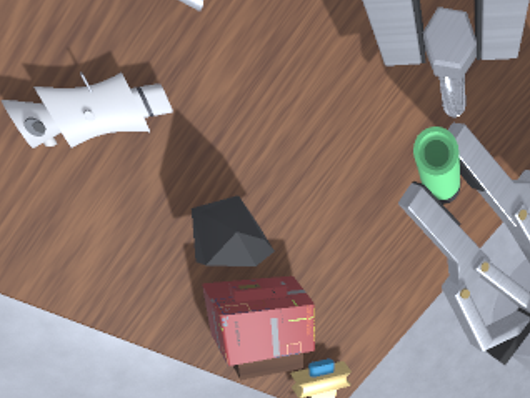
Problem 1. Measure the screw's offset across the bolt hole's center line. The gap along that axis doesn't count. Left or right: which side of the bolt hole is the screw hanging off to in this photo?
right
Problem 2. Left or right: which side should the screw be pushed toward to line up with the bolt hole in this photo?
left
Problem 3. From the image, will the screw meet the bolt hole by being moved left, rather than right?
Yes
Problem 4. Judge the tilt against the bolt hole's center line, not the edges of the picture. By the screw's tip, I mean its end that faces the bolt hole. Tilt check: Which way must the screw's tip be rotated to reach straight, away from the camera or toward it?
The tip must be rotated 6.8° toward the camera.
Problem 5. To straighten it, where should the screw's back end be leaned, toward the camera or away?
It should be leaned away from the camera.
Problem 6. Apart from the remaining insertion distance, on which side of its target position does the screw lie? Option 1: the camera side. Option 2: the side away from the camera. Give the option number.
2
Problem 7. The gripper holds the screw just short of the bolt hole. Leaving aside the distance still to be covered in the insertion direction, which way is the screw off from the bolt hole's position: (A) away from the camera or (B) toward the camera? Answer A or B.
A
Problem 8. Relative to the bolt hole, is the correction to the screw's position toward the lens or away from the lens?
Toward the lens
